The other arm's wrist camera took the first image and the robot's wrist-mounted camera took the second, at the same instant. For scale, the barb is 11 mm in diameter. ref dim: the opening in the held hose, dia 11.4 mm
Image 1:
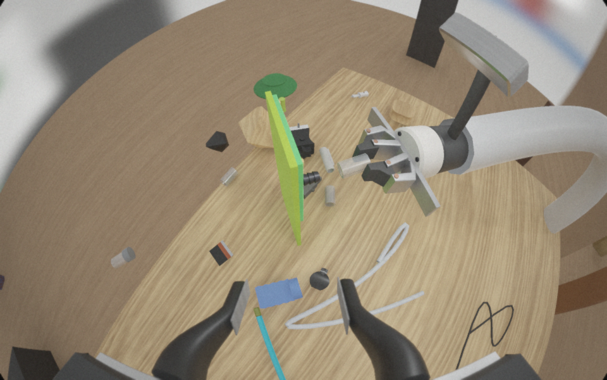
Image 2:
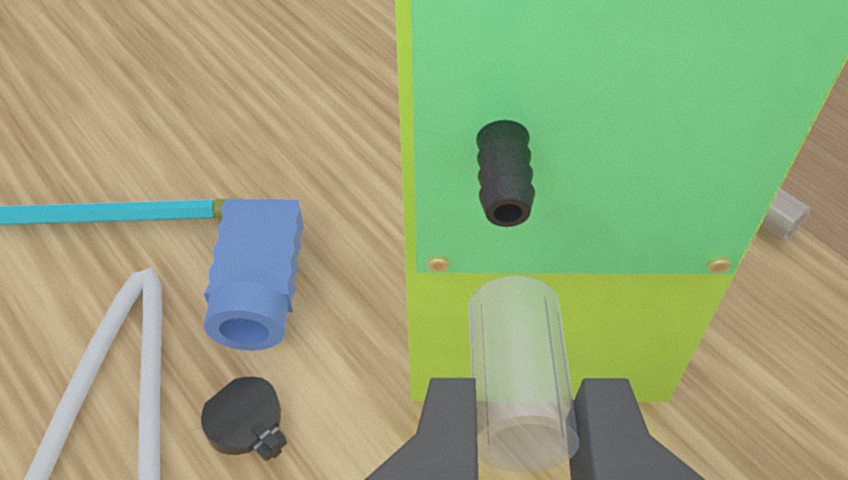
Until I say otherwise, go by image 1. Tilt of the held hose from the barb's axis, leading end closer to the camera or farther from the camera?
Farther
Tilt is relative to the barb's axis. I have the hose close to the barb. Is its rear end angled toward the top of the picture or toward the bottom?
Top
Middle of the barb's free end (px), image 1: (318, 176)
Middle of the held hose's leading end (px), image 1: (340, 170)
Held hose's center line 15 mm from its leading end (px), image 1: (355, 165)
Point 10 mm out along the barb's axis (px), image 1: (329, 173)
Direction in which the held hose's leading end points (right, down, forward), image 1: [-0.95, 0.33, -0.01]
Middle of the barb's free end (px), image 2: (508, 213)
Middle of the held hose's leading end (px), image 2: (513, 305)
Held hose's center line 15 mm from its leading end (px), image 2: (520, 375)
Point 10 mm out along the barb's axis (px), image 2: (511, 255)
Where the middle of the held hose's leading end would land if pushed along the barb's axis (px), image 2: (507, 213)
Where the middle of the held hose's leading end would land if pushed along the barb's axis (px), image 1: (318, 176)
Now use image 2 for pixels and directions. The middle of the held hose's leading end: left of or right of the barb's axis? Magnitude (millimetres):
0.2 mm left
